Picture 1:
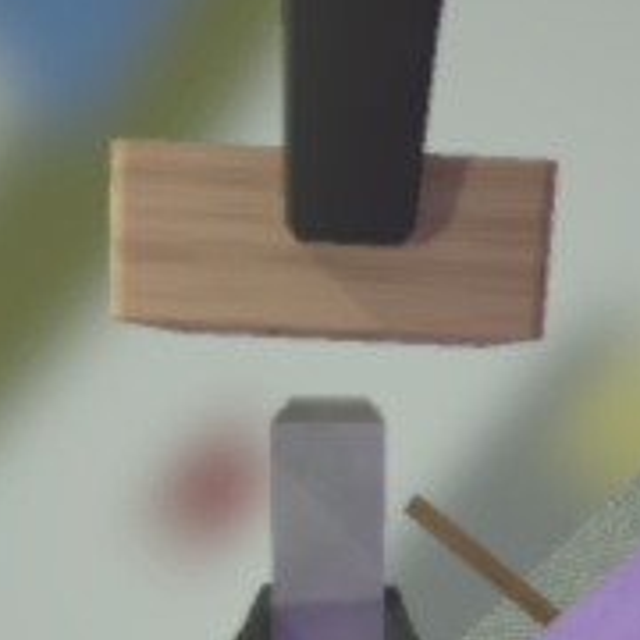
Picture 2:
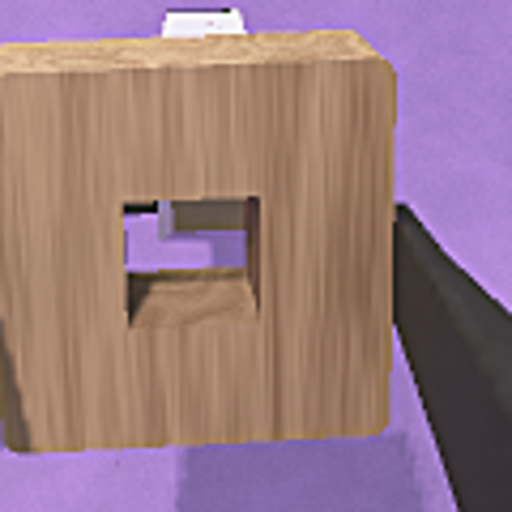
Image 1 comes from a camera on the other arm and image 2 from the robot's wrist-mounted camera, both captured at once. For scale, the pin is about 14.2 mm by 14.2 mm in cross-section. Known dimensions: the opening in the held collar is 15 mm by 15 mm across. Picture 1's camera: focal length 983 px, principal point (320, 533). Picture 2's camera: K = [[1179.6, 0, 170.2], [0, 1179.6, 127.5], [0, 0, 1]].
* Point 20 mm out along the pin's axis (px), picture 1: (328, 238)
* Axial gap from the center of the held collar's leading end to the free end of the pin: 8.2 mm
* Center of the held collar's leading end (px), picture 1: (328, 336)
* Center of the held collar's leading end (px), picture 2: (184, 212)
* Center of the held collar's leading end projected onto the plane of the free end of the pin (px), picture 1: (328, 402)
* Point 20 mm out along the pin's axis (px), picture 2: (212, 240)
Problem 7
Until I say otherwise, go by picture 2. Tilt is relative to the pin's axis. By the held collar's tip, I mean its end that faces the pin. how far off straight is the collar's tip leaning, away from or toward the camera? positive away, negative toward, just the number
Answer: -3°
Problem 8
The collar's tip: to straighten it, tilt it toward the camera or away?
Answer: Away, by 3°.
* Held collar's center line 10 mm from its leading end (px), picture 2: (188, 240)
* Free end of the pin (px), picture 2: (210, 193)
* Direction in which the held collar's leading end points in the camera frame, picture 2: [-0.04, -0.26, 0.96]
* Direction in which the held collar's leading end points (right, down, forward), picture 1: [-0.05, 0.98, 0.17]
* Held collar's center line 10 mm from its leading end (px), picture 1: (332, 252)
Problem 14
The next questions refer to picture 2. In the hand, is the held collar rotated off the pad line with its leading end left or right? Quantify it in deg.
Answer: 4° left
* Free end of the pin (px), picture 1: (328, 400)
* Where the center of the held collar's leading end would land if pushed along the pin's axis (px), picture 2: (184, 194)
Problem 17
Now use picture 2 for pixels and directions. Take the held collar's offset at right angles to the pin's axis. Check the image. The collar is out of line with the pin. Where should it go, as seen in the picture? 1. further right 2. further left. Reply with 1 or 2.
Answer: 1
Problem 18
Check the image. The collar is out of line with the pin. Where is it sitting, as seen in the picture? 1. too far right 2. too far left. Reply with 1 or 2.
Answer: 2
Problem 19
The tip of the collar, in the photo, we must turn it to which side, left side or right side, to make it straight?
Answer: right
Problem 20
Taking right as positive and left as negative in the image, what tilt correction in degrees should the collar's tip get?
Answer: 4°
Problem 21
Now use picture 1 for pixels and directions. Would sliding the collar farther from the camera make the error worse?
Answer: No
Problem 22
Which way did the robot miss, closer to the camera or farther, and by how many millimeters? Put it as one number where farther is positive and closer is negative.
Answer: -3.3 mm
